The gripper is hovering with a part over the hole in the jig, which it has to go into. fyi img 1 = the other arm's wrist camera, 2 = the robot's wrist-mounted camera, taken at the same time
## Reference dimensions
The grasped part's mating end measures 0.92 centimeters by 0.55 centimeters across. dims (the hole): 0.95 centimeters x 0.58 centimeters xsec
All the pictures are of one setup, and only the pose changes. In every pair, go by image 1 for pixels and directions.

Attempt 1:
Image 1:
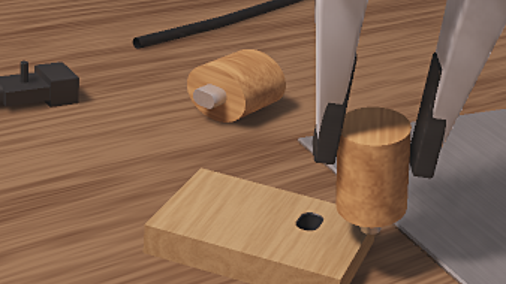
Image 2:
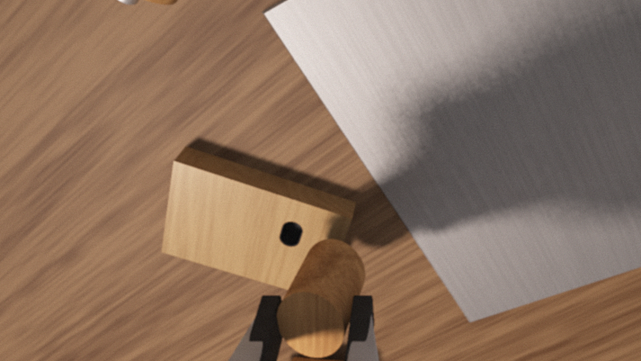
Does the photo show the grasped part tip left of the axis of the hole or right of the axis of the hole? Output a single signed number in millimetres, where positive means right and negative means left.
16
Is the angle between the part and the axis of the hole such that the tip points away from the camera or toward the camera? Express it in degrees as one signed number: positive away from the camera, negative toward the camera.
-1
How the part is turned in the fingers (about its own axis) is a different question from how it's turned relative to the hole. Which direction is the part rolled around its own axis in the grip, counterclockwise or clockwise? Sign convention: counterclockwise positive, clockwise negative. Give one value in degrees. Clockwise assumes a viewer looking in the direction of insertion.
-7
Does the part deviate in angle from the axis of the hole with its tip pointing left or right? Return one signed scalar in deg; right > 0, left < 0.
7
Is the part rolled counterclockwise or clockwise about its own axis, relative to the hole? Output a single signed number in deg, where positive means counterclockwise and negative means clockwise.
14
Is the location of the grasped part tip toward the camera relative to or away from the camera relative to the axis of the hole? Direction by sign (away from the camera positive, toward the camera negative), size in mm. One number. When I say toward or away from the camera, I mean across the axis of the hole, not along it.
-4
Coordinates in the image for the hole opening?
[309, 221]
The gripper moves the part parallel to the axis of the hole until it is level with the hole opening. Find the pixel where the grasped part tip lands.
[368, 237]
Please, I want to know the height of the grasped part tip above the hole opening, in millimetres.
4 mm

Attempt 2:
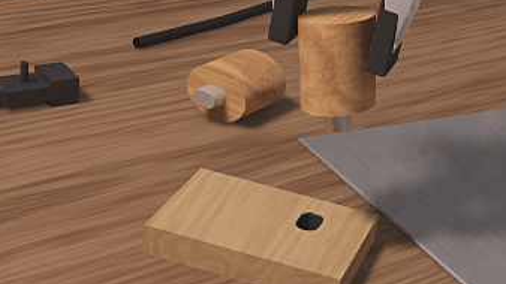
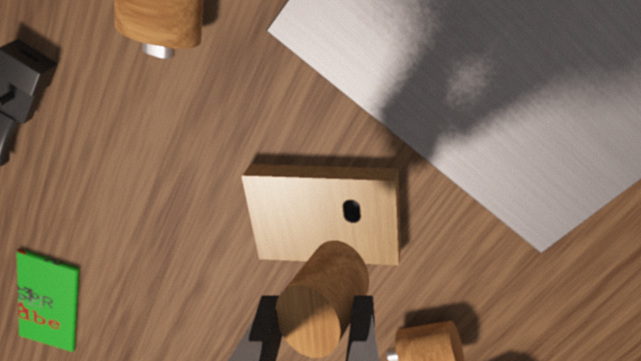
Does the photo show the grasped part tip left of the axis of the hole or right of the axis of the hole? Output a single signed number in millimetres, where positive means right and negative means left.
4
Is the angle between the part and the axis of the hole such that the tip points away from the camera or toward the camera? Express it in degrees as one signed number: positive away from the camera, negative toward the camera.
-8
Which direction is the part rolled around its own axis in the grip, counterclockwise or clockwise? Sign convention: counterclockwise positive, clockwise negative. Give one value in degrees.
-1
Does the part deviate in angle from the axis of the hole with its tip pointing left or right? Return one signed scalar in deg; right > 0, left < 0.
9
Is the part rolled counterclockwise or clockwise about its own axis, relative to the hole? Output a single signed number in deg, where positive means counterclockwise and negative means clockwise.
-1
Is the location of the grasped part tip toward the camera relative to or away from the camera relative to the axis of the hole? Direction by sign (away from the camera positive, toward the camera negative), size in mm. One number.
-1
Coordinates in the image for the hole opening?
[309, 221]
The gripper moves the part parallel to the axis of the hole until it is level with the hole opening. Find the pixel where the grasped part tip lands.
[324, 224]
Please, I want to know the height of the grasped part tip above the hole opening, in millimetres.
29 mm
